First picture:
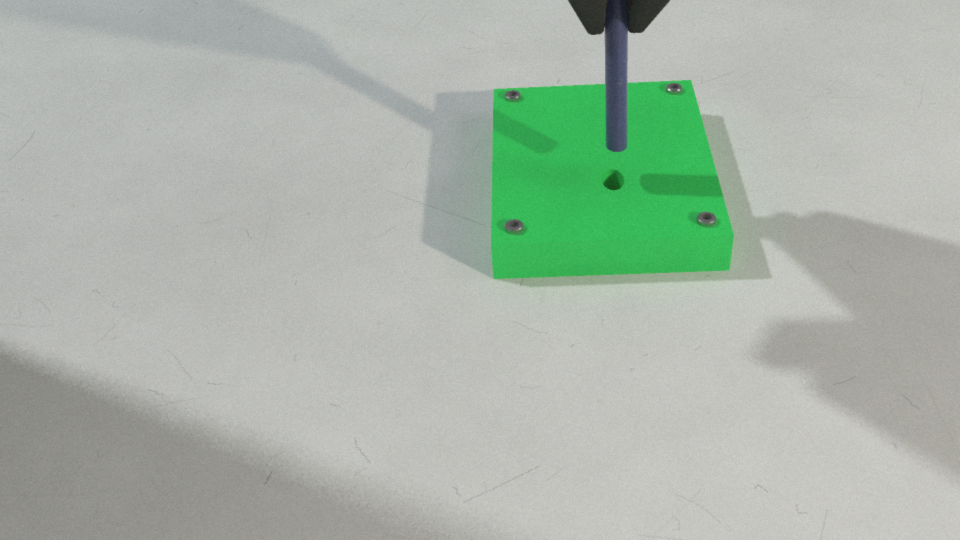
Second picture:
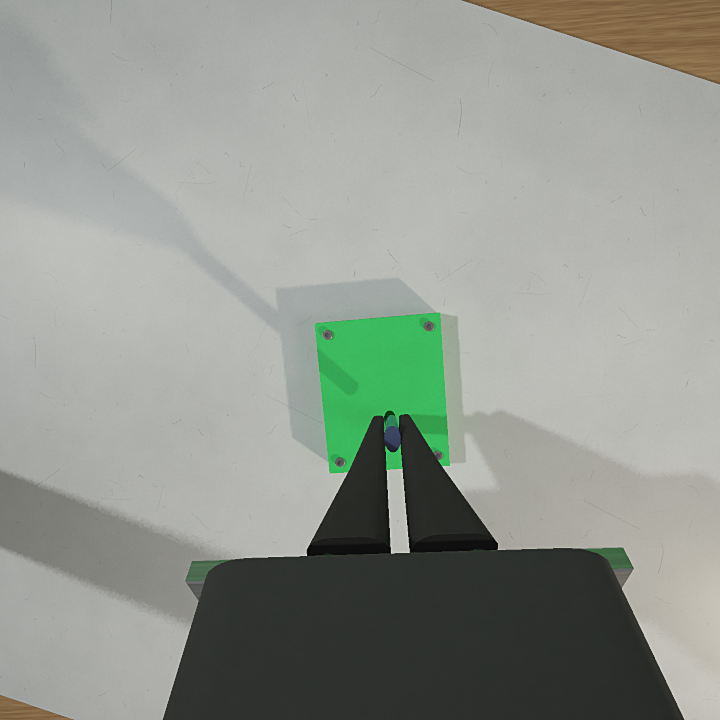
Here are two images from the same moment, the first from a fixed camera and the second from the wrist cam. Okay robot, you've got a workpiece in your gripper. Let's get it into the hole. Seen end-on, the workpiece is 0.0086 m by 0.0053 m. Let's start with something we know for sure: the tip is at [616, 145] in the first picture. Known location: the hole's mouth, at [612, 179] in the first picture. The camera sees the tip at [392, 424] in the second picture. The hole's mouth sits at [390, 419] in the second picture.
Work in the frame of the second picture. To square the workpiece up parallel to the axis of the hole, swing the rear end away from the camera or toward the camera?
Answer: away
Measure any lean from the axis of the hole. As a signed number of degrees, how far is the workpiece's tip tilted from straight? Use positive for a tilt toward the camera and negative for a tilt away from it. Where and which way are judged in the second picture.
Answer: -10°
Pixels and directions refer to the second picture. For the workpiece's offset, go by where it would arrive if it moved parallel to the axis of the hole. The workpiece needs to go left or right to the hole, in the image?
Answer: Left
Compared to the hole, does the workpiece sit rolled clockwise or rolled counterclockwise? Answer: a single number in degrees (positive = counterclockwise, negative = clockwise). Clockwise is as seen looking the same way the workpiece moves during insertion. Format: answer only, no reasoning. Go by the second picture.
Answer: -1
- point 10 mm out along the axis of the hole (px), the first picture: [613, 146]
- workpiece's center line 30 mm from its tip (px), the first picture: [616, 23]
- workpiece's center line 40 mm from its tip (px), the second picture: [392, 436]
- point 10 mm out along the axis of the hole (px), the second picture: [390, 426]
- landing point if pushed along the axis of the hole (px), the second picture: [391, 418]
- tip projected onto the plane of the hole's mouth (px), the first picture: [615, 178]
